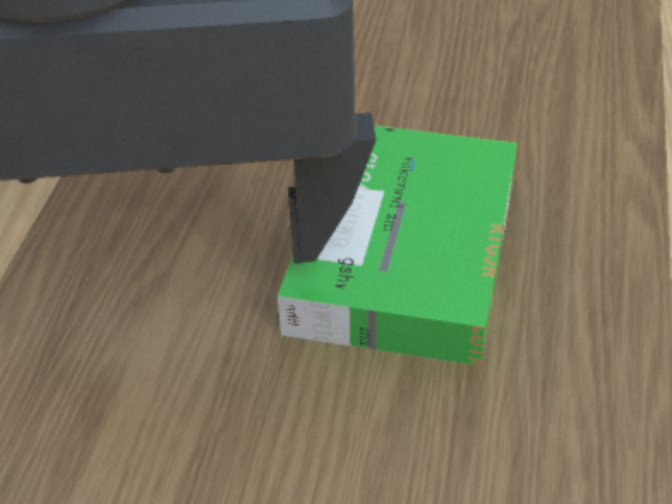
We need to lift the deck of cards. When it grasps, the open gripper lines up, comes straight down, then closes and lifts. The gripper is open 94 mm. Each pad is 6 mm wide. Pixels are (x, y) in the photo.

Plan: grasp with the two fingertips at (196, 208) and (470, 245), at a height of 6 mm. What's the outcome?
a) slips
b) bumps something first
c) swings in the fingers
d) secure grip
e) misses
b
